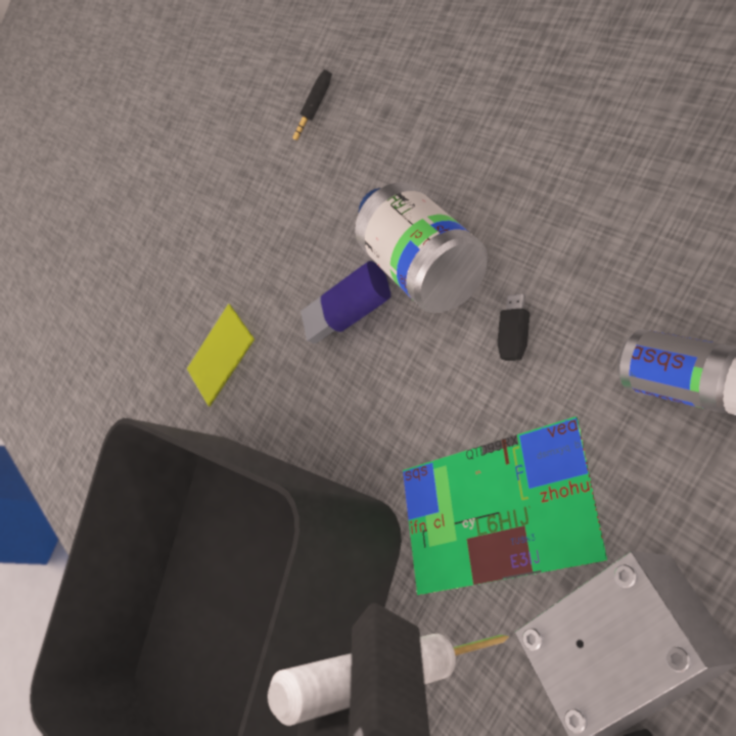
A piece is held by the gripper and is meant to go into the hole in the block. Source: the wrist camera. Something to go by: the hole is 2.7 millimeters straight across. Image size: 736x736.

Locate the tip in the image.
[508, 636]
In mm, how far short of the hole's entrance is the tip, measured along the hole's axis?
37.5 mm
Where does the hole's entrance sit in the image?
[579, 643]
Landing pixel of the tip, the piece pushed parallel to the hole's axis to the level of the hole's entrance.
[572, 633]
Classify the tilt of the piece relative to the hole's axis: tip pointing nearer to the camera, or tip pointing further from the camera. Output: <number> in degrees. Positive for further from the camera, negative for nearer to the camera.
-5
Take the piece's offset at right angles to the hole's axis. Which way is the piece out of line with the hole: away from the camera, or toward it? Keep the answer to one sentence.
It is out of line away from the camera.
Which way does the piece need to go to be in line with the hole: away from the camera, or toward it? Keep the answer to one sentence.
It needs to go toward the camera.
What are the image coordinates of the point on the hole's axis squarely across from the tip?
[517, 648]
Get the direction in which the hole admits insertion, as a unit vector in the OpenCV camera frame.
[0.66, 0.22, 0.72]
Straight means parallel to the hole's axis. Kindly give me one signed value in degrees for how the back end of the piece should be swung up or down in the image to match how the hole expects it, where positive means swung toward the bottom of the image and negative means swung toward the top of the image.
-7°
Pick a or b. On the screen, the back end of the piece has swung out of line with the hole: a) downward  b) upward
a
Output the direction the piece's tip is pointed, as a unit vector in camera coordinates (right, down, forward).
[0.72, 0.08, 0.69]
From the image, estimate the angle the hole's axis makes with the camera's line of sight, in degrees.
27
